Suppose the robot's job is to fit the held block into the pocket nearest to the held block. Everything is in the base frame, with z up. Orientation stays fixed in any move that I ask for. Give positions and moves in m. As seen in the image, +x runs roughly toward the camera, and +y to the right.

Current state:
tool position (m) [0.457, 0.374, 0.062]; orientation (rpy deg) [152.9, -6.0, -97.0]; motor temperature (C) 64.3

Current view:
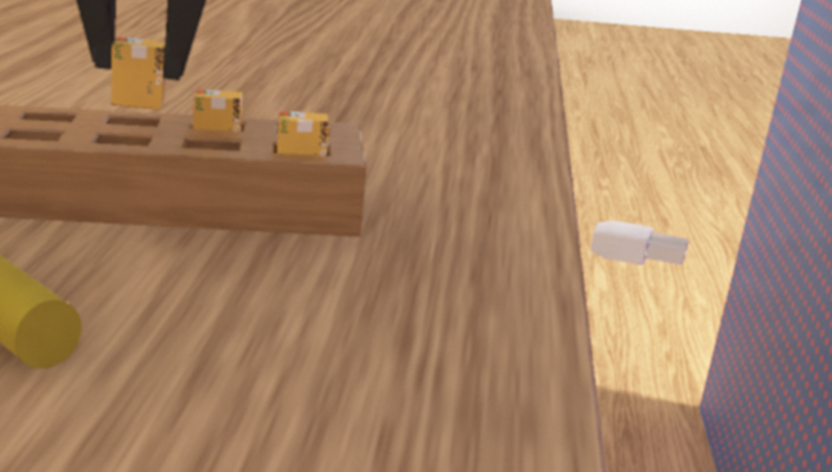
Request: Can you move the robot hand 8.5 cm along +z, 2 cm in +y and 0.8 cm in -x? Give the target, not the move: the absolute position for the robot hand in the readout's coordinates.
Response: [0.449, 0.394, 0.147]
